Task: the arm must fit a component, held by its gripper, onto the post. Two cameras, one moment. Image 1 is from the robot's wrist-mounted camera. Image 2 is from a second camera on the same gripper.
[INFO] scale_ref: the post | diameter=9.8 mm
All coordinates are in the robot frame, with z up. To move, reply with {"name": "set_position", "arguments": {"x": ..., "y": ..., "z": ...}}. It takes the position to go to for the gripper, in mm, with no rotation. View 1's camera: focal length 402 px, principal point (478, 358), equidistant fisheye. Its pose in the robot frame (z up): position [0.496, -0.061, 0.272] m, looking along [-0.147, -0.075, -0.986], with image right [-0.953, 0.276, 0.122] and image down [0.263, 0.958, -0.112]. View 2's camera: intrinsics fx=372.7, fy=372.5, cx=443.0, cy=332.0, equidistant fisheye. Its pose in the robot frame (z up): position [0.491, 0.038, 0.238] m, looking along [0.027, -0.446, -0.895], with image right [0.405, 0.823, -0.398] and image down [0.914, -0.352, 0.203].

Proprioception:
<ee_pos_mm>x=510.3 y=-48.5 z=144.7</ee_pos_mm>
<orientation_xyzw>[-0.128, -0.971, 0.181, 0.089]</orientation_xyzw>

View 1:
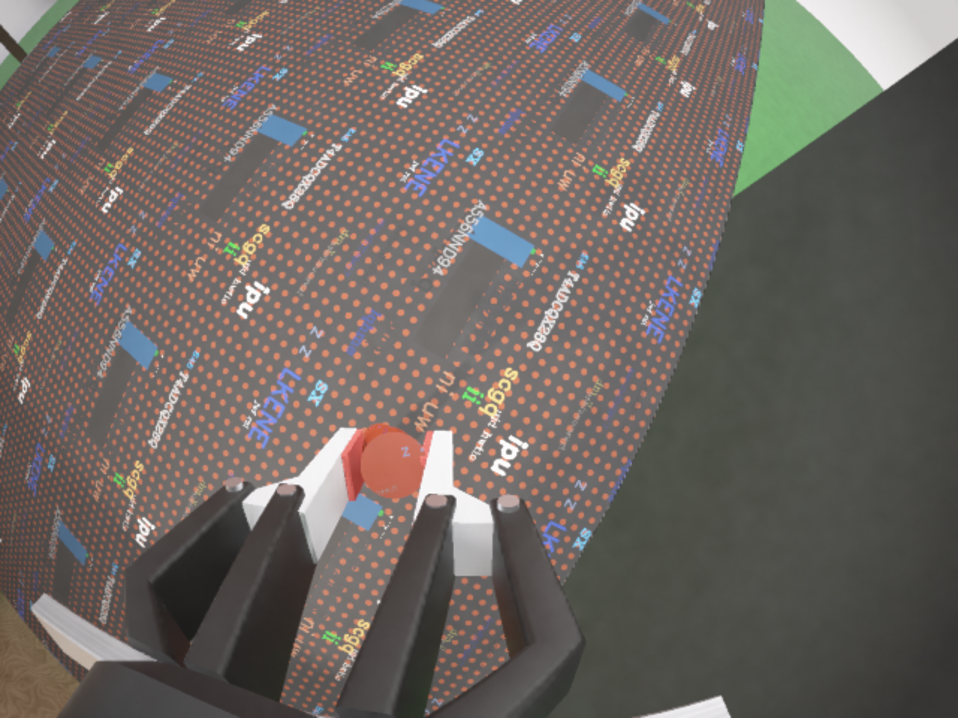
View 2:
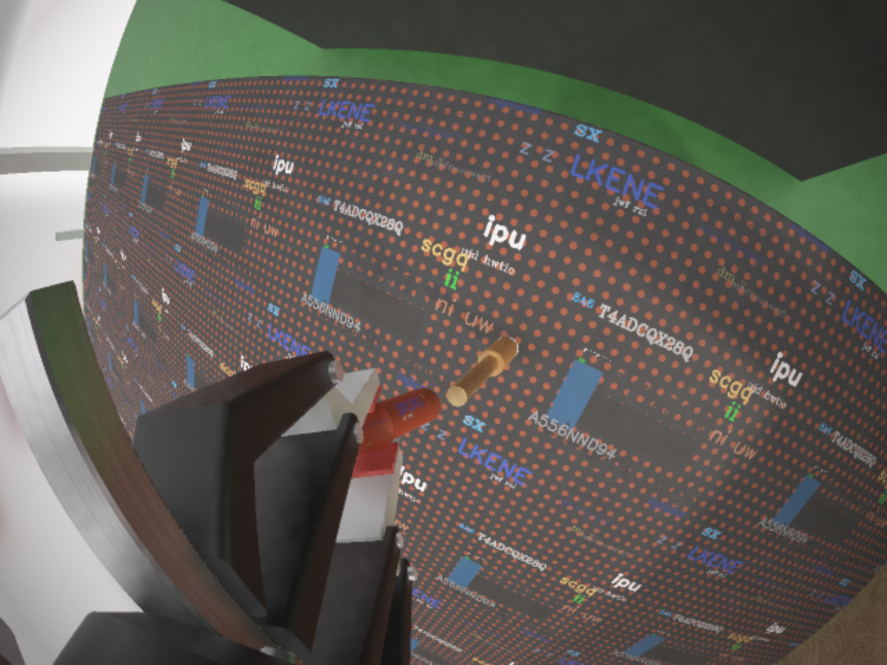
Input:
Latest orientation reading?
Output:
[-0.128, -0.971, 0.181, 0.089]

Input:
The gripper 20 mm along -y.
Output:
{"name": "set_position", "arguments": {"x": 510.3, "y": -68.5, "z": 144.7}}

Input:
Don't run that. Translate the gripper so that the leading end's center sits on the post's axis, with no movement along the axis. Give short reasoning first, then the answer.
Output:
Now at x=510.3 y=-48.5 z=144.7
Move by x=3.4 y=9.6 z=0.0
x: 510.3 + 3.4 = 513.7
y: -48.5 + 9.6 = -38.9
z: 144.7 + 0.0 = 144.7
Answer: {"name": "set_position", "arguments": {"x": 513.7, "y": -38.9, "z": 144.7}}
